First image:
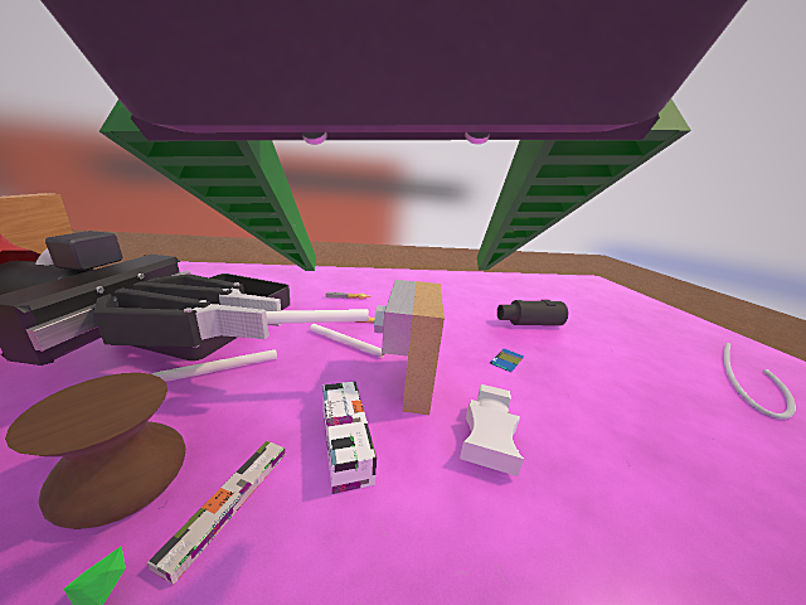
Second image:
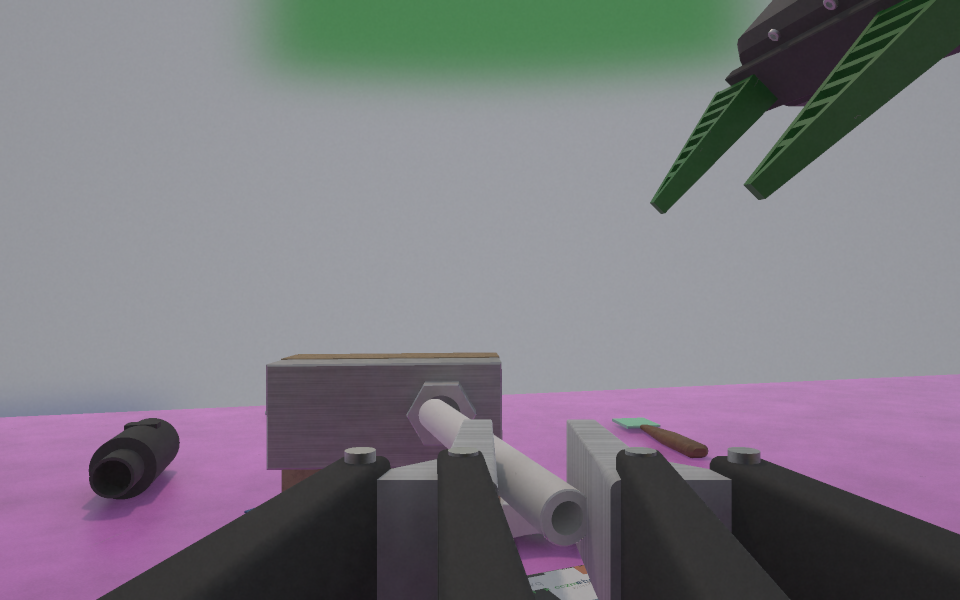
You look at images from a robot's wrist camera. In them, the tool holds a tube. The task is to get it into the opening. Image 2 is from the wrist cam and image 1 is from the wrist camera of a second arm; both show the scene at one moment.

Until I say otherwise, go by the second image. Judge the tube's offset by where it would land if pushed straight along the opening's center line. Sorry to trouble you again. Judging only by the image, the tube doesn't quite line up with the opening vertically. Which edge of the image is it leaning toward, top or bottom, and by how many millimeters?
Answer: Top, 1.3 mm
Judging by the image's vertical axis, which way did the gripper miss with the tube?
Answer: Up
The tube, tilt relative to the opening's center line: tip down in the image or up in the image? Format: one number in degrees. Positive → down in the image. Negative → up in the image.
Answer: -1
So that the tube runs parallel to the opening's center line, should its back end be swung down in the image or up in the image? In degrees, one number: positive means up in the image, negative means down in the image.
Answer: 1
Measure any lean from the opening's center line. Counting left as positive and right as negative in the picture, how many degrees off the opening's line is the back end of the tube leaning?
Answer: -15°
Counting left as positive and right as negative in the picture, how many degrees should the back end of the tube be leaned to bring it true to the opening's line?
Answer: 15°
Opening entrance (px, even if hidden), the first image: (375, 318)
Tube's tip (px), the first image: (367, 315)
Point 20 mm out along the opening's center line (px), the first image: (352, 316)
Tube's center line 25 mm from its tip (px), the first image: (337, 316)
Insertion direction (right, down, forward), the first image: [0.99, 0.11, -0.05]
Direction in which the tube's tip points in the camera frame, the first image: [0.98, -0.02, 0.18]
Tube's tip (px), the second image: (434, 414)
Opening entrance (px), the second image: (441, 414)
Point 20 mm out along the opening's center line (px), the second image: (439, 425)
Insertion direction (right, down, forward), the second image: [-0.03, 0.01, 1.00]
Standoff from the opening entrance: 7.2 mm
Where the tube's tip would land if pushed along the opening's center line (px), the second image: (435, 410)
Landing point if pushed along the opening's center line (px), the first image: (376, 316)
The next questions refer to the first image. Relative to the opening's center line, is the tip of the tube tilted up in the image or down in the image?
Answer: Up
